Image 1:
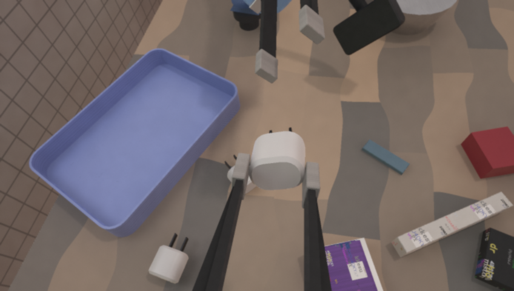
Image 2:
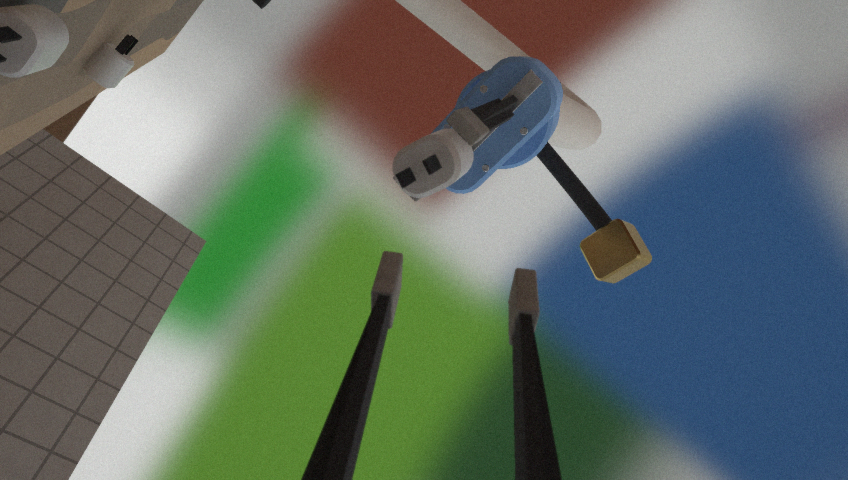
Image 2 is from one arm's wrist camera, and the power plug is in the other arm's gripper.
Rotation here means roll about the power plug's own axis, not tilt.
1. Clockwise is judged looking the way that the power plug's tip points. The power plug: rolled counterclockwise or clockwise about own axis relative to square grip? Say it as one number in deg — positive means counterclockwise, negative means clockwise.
18
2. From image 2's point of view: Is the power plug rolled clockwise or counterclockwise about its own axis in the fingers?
clockwise
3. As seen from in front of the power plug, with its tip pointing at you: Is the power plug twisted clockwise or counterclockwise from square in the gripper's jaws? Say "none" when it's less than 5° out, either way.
clockwise
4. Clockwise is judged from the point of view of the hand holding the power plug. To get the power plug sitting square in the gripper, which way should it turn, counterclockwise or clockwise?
clockwise
